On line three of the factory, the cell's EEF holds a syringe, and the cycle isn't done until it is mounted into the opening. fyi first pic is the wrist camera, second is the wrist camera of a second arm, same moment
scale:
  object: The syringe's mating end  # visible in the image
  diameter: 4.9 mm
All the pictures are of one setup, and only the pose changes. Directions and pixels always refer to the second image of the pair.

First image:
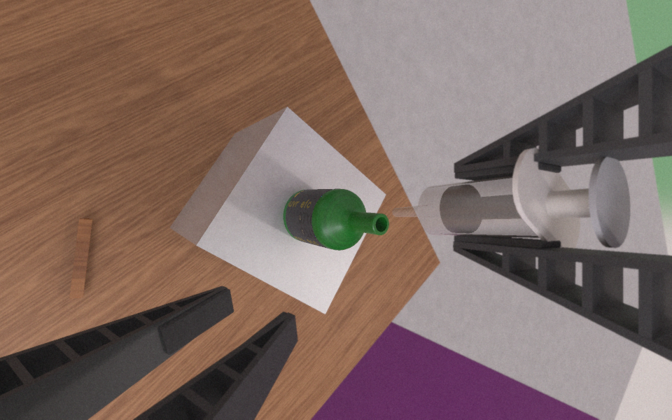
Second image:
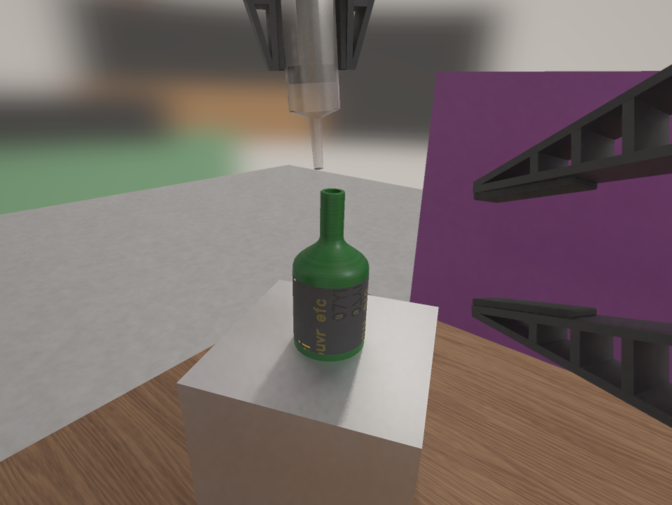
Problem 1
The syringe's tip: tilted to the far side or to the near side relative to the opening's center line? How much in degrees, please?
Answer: 1° to the far side

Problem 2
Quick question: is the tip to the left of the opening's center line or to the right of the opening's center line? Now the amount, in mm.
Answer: 6 mm left

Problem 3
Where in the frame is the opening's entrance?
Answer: (332, 191)

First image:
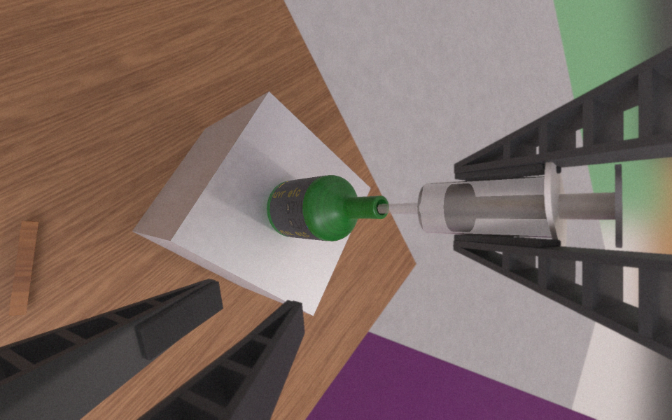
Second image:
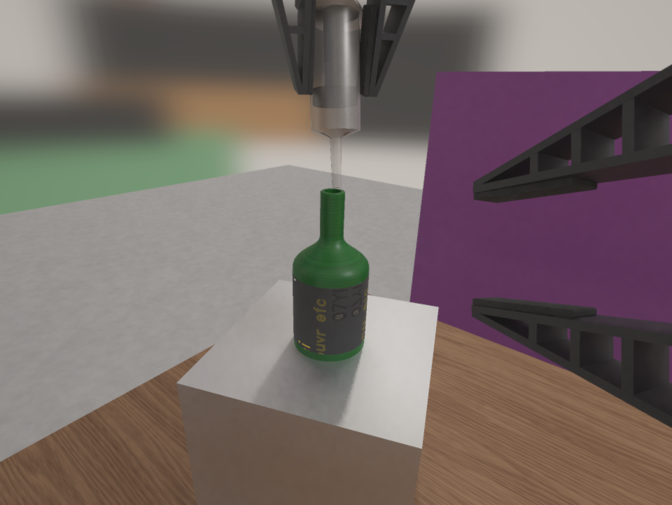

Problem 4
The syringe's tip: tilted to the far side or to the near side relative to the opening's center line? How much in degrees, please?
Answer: 10° to the near side

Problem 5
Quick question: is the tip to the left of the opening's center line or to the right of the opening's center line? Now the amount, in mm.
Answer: 2 mm right

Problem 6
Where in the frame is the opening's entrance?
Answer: (332, 191)
